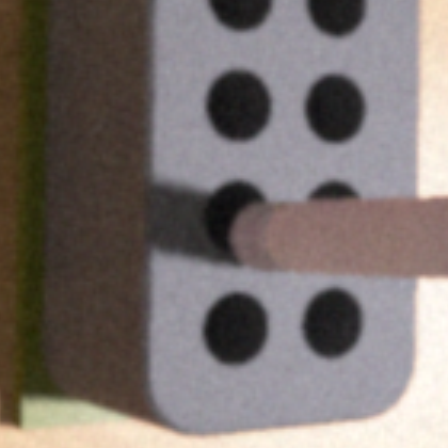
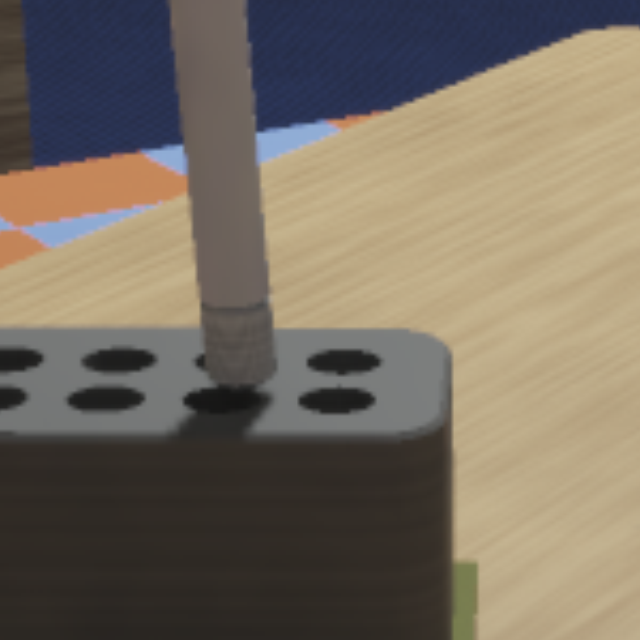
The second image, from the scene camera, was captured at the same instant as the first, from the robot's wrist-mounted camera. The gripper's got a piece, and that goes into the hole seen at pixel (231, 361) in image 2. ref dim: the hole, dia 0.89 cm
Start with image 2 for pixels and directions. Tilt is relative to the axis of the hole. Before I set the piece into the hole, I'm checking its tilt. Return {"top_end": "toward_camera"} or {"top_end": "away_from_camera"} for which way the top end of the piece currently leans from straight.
{"top_end": "toward_camera"}

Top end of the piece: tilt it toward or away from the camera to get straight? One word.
away

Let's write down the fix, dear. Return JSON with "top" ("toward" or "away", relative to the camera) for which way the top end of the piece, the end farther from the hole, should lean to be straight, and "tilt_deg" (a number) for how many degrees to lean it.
{"top": "away", "tilt_deg": 4}

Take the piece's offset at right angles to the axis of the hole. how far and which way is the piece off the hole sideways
1.2 mm right

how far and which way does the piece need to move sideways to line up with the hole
1.2 mm left

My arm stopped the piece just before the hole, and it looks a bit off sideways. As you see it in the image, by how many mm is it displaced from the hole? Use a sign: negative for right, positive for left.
-1.2 mm

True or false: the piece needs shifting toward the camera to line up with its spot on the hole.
False

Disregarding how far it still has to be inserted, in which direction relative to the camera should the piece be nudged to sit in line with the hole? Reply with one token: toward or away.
away

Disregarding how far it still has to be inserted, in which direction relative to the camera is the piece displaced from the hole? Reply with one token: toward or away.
toward

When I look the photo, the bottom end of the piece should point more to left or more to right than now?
left
